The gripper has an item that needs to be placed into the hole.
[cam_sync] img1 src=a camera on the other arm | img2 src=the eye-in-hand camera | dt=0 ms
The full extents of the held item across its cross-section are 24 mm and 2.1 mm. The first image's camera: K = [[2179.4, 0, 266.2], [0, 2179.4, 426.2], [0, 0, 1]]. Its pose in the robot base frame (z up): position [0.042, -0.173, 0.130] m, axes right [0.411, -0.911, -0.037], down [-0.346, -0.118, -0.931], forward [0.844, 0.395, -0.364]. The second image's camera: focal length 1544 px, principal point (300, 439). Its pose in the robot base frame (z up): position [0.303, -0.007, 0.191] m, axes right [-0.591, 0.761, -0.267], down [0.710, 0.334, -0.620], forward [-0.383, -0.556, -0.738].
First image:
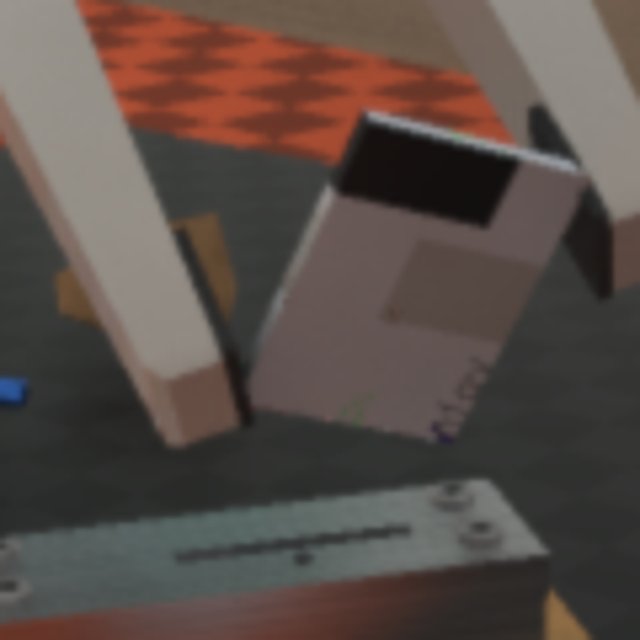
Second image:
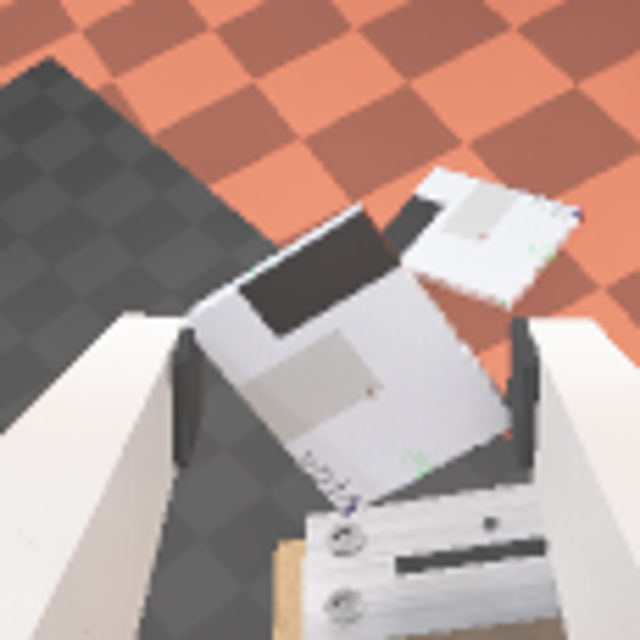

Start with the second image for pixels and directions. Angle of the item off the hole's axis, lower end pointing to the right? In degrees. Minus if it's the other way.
18
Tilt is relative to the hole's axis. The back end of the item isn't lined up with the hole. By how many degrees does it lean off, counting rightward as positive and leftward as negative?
-18°
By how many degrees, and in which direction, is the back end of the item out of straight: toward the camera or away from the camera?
20°, away from the camera
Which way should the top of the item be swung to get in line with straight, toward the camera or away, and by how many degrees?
Toward the camera, 20°
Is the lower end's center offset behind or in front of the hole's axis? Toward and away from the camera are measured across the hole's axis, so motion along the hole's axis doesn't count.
behind
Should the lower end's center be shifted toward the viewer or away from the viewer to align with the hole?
toward
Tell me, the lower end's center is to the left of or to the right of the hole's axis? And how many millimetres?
4.0 mm left
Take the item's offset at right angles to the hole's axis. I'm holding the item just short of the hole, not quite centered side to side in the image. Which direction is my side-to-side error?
Leftward.
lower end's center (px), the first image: (343, 418)
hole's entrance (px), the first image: (294, 543)
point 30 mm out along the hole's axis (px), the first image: (284, 261)
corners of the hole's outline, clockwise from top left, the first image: (172, 552), (407, 523), (414, 534), (177, 563)
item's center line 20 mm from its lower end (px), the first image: (426, 251)
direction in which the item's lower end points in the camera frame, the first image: [-0.37, 0.79, 0.49]
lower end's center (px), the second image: (429, 467)
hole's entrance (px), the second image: (493, 552)
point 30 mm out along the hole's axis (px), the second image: (444, 394)
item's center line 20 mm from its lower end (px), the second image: (331, 343)
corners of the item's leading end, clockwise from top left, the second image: (345, 507), (517, 414), (518, 424), (345, 517)
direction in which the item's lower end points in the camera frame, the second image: [0.58, 0.70, 0.42]
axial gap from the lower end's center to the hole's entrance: 14.3 mm
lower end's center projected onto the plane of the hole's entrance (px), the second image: (453, 537)
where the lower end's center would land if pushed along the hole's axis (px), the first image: (347, 550)
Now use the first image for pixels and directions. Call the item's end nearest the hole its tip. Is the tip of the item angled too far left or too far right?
Too far left
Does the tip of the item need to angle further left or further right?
Further right
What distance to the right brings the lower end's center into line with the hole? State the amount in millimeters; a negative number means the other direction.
-5.4
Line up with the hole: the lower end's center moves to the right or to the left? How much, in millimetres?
5.4 mm left
